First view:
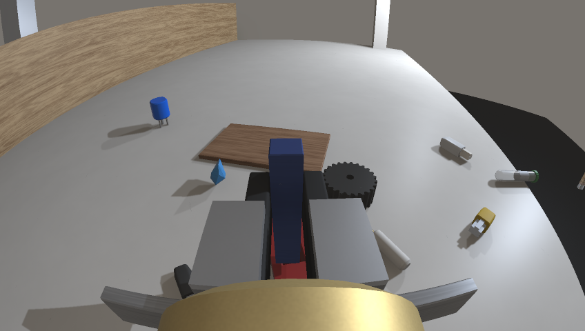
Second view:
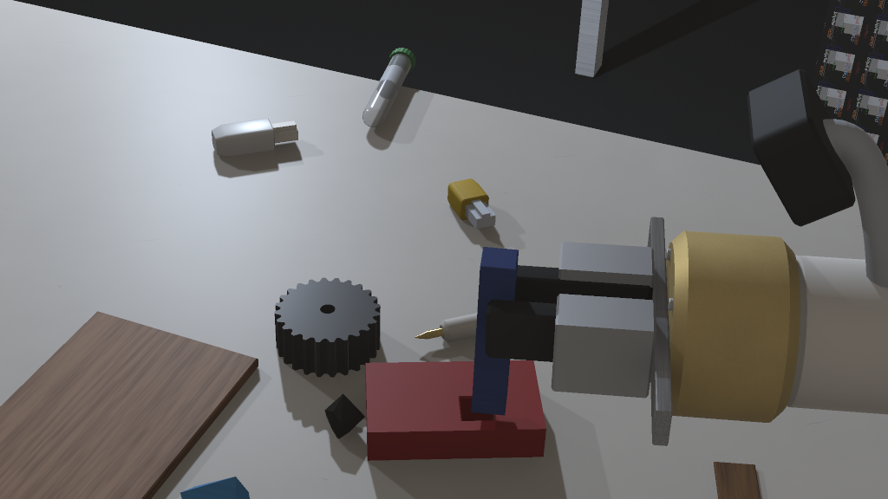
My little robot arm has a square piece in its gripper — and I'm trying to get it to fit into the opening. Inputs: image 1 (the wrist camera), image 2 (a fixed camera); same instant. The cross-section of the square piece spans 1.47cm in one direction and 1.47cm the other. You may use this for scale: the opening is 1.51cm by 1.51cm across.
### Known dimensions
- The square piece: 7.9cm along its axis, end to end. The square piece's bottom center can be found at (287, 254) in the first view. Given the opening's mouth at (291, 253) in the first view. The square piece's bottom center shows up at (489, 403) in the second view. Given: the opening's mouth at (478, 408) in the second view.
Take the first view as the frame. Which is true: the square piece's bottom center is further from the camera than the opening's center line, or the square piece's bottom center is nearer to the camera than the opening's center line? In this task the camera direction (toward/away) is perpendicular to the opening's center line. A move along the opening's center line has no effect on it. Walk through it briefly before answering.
The first view: bottom at (287, 254), opening at (291, 253)
The second view: bottom at (489, 403), opening at (478, 408)
Let g be the gap along the axis, d the offset away from the first view's camera, and s the offset to the right in the first view
s ≈ -2.8 mm
In the first view it looks -0.6 mm out along the axis: 0.59 g + 0.81 d + 0.01 s = -0.6
In the second view it looks 4.9 mm across the axis (right is positive): -1.0 d + 0.06 s = 4.9
Solving: g = 6.0 mm, d = -5.1 mm
So: Nearer
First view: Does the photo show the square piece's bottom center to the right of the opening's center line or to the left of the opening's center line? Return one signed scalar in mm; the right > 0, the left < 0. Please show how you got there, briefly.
Bottom at (287, 254), opening at (291, 253)
Gap along the axis ≈ 6.0 mm
Pushed straight in, it lands at (287, 259)
Its miss has a component of 4.2 px to the left
Scale that way ≈ 1.52 px/mm
Offset = 4.2 / 1.52 = 2.8 mm
So: -2.8
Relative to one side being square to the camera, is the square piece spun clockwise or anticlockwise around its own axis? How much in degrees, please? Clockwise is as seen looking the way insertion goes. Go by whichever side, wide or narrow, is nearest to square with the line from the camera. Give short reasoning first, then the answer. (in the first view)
Across its bottom, its midline runs from (276, 254) to (298, 254)
Square to the camera, that would run from (276, 254) to (298, 254)
So it's rolled about 0°
So: 0°
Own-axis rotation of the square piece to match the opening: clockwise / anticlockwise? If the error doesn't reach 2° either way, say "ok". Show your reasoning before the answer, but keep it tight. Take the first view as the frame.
Across its bottom, its midline runs from (276, 254) to (298, 254)
Matched to the opening, that would run from (276, 256) to (298, 252)
So it's rolled about 10° clockwise
So: Anticlockwise
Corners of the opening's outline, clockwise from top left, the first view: (278, 246), (300, 243), (305, 260), (282, 264)
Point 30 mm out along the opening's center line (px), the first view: (291, 223)
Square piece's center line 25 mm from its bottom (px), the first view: (287, 228)
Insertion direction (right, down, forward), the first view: [0.00, 0.83, 0.56]
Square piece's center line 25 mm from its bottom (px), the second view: (492, 359)
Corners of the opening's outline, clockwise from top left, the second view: (459, 397), (493, 396), (496, 419), (462, 420)
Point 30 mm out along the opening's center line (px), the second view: (481, 356)
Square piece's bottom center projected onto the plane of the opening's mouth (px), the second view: (488, 413)
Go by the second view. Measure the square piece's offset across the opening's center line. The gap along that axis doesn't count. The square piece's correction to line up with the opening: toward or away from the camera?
Away
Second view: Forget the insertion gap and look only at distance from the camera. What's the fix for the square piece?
Move it away from the camera.
